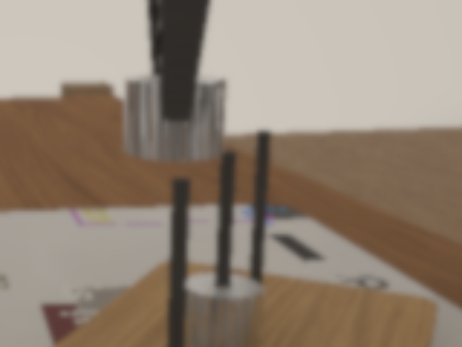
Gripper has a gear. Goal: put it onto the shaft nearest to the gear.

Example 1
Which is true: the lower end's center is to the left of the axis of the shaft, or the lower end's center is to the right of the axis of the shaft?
Left
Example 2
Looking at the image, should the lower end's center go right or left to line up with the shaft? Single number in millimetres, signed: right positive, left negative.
2.7
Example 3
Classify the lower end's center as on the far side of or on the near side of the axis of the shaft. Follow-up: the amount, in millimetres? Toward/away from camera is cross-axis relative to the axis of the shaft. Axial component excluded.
Hard to tell from this view: somewhere between 17.0 mm to the near side and 0.0 mm. A closer look or another angle would help.
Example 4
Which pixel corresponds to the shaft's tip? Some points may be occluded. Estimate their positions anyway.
(181, 179)
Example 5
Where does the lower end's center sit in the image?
(172, 152)
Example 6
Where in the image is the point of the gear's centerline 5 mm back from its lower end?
(173, 134)
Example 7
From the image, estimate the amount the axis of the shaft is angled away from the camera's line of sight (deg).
77.9°
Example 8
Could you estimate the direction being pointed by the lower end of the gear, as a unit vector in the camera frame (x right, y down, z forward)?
[0.00, 0.98, 0.21]
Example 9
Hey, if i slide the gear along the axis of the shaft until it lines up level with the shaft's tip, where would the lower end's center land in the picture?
(171, 181)
